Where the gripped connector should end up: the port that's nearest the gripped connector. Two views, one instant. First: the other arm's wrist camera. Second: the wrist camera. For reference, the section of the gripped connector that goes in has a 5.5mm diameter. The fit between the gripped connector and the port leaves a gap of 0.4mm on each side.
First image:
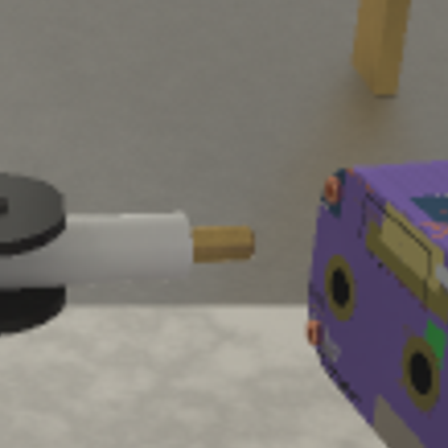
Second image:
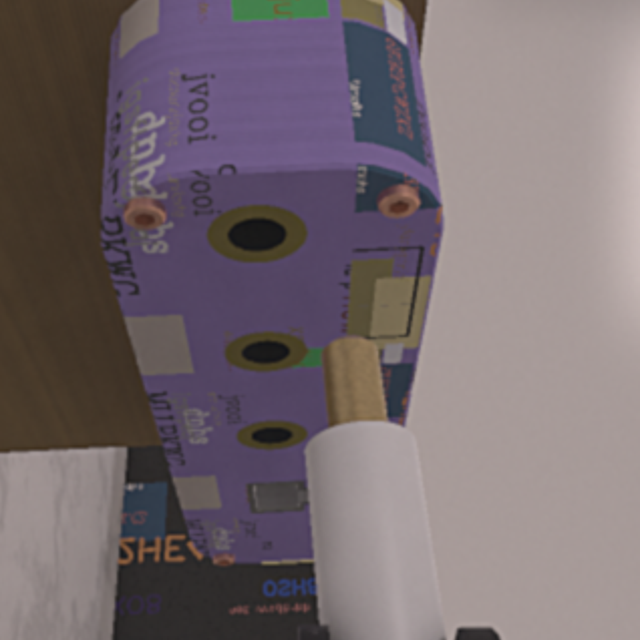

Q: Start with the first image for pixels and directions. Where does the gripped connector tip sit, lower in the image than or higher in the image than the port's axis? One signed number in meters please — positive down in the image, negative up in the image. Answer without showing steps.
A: -0.0084
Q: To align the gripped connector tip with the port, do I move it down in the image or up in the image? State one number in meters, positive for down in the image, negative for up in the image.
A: 0.0084
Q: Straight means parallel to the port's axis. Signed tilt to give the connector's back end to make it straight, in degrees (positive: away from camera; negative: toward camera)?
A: -2°
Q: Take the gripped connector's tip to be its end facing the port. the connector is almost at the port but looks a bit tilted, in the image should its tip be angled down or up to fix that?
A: its tip should be angled up.
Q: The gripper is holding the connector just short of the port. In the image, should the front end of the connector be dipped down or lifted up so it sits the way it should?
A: up
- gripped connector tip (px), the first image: (251, 242)
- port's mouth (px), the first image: (340, 287)
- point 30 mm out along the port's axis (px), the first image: (160, 308)
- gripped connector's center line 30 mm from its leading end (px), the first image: (57, 251)
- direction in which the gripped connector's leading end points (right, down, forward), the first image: [0.94, -0.04, 0.33]
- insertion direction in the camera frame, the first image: [0.93, -0.08, 0.37]
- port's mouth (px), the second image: (257, 234)
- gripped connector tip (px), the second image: (348, 346)
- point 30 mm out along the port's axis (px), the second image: (267, 503)
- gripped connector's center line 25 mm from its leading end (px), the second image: (378, 598)
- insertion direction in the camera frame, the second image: [-0.05, -0.86, 0.51]
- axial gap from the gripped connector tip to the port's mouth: 0.0152 m
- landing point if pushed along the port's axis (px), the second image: (337, 218)
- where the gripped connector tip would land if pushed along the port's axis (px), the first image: (340, 234)
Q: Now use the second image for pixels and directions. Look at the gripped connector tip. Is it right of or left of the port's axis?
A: right
